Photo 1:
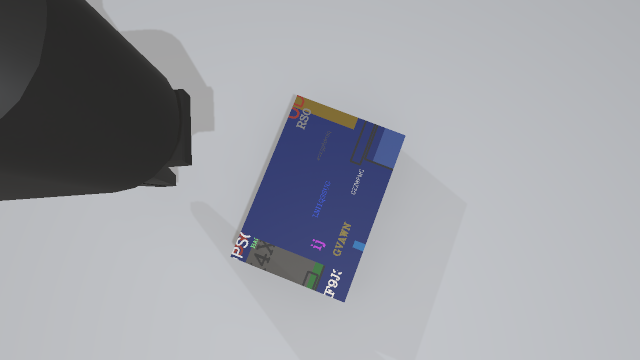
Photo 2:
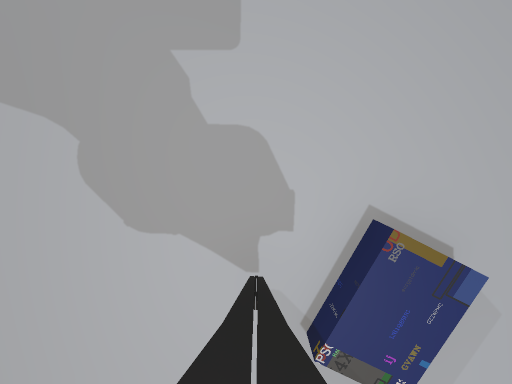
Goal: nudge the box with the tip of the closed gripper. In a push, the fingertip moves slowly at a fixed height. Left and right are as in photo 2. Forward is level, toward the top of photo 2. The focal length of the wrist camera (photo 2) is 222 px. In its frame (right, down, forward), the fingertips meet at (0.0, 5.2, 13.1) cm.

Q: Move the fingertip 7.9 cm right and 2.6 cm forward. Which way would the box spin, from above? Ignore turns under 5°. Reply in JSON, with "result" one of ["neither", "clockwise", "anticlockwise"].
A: {"result": "clockwise"}
